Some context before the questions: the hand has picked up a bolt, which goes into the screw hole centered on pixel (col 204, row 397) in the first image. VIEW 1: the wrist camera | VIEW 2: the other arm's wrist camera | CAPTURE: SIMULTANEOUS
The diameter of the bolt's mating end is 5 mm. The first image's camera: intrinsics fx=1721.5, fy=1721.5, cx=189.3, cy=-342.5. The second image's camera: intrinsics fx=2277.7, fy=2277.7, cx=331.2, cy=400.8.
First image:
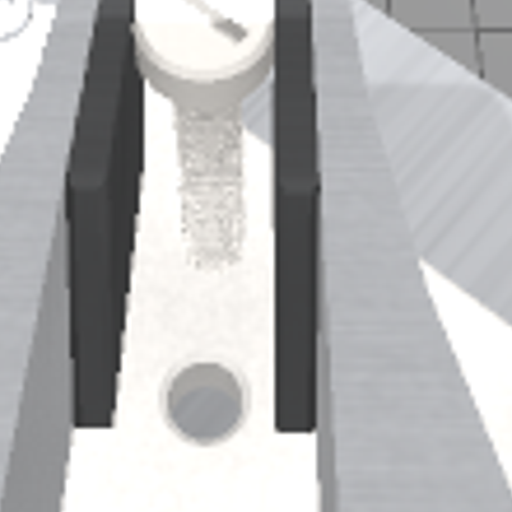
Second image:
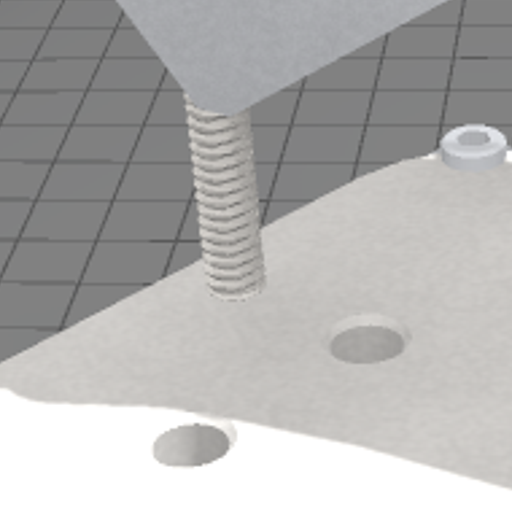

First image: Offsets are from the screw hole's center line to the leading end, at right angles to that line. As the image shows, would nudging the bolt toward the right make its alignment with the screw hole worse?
Yes

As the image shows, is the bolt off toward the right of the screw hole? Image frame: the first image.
Yes

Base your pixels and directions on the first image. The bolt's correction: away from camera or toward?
Toward the camera.

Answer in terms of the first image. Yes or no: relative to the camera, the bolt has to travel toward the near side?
Yes
